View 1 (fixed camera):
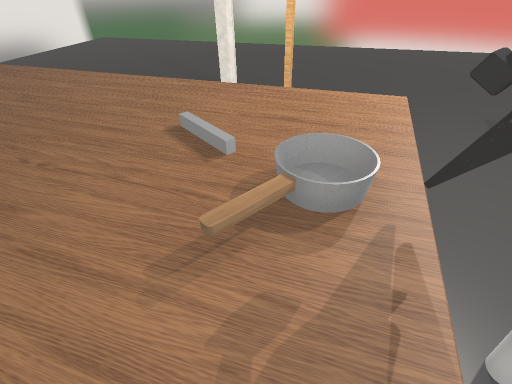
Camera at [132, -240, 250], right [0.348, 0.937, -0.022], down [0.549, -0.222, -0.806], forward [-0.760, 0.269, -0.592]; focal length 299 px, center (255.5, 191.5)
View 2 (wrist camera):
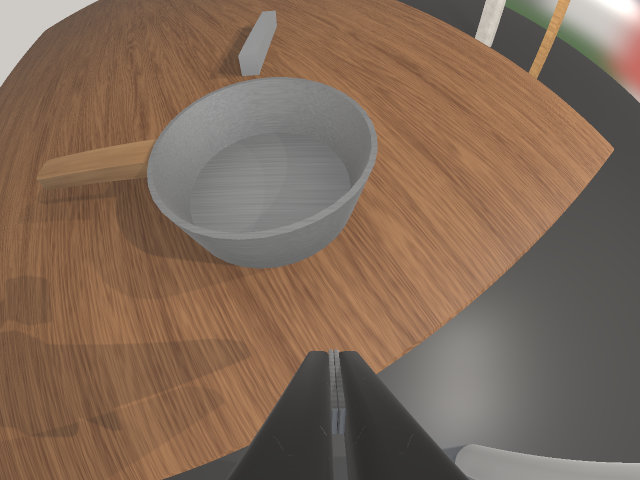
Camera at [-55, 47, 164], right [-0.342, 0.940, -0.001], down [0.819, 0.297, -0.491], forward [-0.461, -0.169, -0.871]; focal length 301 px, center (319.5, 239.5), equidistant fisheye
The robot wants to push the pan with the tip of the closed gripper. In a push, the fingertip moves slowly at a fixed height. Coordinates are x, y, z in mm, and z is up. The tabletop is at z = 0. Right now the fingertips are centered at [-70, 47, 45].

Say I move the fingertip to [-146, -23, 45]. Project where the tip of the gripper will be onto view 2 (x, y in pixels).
[255, 171]

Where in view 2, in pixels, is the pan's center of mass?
[250, 172]

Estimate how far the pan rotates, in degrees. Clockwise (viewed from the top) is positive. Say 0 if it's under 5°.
0

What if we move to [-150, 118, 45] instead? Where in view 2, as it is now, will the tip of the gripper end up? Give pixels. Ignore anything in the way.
[510, 243]

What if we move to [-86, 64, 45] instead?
[385, 333]
